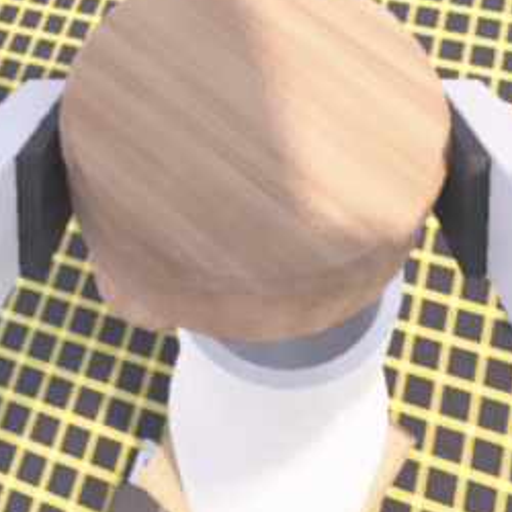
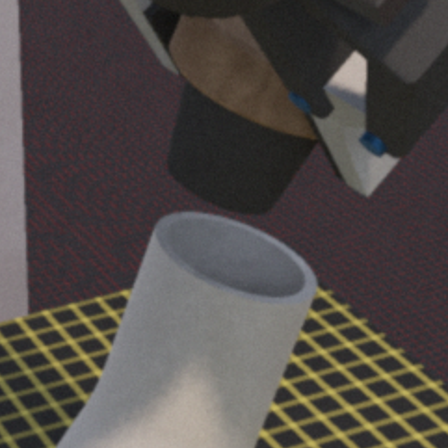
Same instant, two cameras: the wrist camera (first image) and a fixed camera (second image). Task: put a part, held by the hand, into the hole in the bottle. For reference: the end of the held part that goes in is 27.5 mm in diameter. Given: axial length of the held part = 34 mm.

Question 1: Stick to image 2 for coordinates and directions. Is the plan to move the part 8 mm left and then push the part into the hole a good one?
No. That move goes the wrong way. Swing the part's rear end 3 degrees left and 2 degrees to the far side, pivoting on its leading end. Move the part 8 mm right. Then push it straight in.
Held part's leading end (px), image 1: (238, 251)
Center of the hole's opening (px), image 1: (286, 264)
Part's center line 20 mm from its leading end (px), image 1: (248, 170)
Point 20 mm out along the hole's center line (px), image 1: (290, 195)
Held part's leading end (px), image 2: (220, 181)
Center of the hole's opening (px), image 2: (235, 256)
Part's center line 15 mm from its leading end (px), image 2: (249, 115)
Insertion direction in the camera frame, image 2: [-0.27, 0.91, 0.30]
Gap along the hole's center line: 14 mm
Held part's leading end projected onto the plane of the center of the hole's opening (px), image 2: (197, 241)
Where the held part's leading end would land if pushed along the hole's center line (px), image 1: (239, 294)

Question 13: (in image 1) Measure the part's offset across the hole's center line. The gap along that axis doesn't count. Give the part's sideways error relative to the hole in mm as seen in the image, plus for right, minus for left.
-6 mm

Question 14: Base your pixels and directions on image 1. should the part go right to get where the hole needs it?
yes

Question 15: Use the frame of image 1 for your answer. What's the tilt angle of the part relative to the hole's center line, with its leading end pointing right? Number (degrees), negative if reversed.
-4

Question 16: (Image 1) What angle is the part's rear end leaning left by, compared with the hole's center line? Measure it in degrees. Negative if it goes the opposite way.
-4
